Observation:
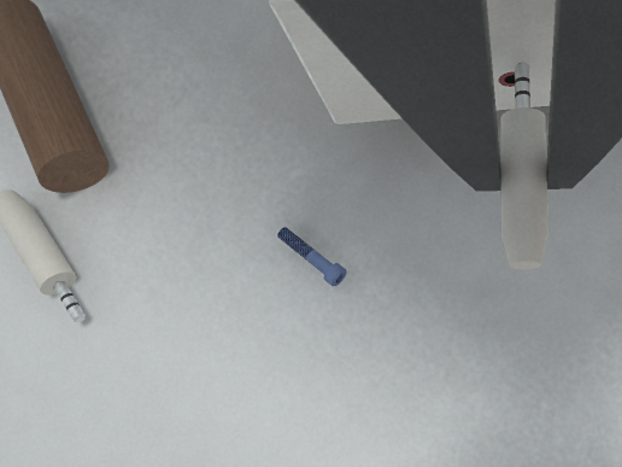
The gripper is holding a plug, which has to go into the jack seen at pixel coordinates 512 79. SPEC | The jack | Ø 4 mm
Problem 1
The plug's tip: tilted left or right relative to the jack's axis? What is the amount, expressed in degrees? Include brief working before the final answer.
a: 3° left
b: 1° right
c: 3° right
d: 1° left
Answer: Tip at (522, 65)
30 mm back along its center line: (523, 182)
If it were straight, that would be at (530, 182)
The difference has a component of 7.0 px left
At about 4.45 px/mm, that's 7.0 / 4.45 = 1.6 mm
Its tail end leans asin(1.6 / 30) = 3° that way, so its tip points right
Answer: c

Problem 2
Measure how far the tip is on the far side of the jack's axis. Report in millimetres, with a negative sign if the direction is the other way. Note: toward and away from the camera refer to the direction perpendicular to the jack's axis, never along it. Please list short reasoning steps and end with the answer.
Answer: Tip at (522, 65), jack at (512, 79)
Gap along the axis ≈ 1.4 mm
Pushed straight in, it lands at (521, 59)
Its miss has a component of 18.2 px towards the camera
Scale that way ≈ 2.22 px/mm
Offset = 18.2 / 2.22 = 8.2 mm
Answer: -8.2
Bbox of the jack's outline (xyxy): [504, 74, 520, 83]
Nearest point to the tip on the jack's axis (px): (512, 84)
